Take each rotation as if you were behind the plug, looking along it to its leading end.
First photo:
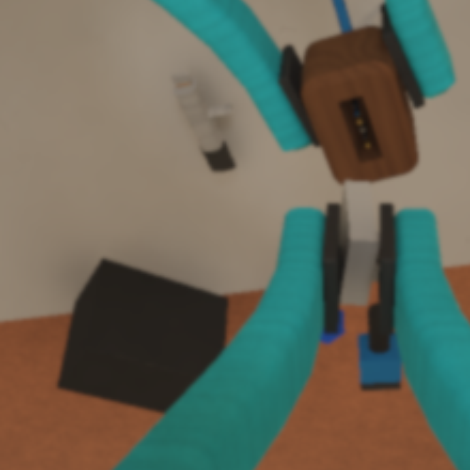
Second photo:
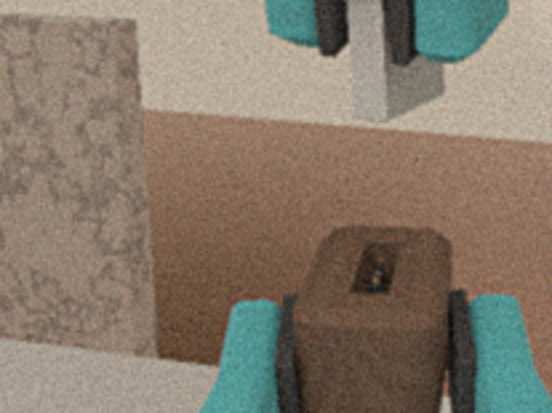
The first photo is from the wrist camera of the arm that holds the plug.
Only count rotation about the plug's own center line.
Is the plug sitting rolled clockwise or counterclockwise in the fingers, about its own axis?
Clockwise
